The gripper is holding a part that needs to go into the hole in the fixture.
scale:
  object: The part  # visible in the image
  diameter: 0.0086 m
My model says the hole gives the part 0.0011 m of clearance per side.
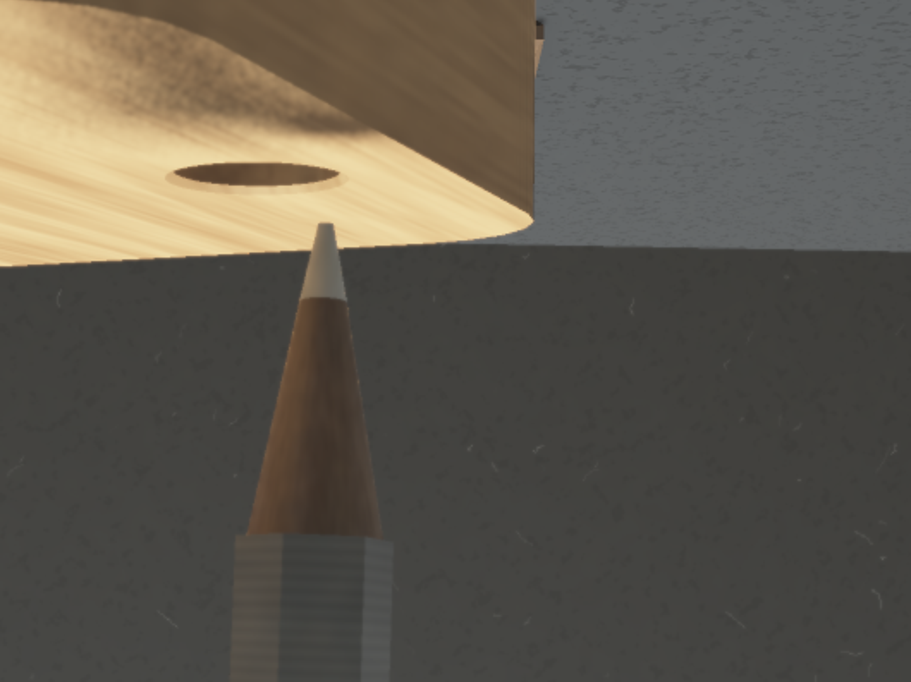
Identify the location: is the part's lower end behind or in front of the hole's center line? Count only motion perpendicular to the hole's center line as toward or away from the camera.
In front

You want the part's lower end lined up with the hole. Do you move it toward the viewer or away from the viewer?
Away

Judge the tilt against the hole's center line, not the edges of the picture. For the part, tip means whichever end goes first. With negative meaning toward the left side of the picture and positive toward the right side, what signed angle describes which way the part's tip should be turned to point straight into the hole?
-1.7°

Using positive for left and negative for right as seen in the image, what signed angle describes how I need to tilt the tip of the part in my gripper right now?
1.7°

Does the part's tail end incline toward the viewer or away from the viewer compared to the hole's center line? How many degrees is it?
Toward, 5.2 degrees

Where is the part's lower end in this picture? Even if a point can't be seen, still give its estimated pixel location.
[325, 224]

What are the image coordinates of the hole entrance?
[256, 179]

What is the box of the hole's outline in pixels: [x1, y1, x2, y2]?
[172, 163, 340, 193]

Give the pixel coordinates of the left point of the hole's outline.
[172, 178]

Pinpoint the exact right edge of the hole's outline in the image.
[340, 179]

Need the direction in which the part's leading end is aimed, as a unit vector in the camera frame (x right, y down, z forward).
[0.04, -1.00, 0.09]

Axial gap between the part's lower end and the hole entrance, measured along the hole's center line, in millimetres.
5 mm

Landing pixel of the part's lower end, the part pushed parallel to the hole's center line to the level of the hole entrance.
[326, 129]
